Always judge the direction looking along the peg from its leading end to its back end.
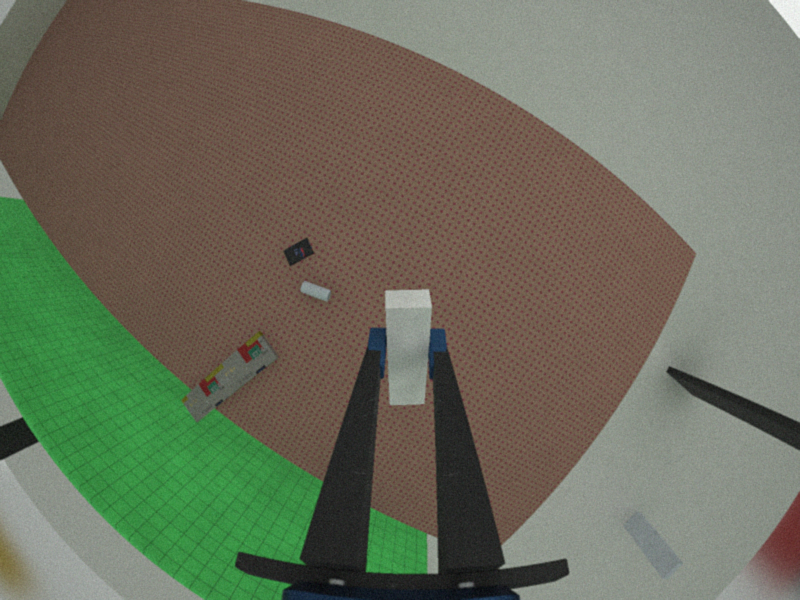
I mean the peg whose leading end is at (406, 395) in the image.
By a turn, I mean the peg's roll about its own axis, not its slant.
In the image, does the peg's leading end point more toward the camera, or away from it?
away
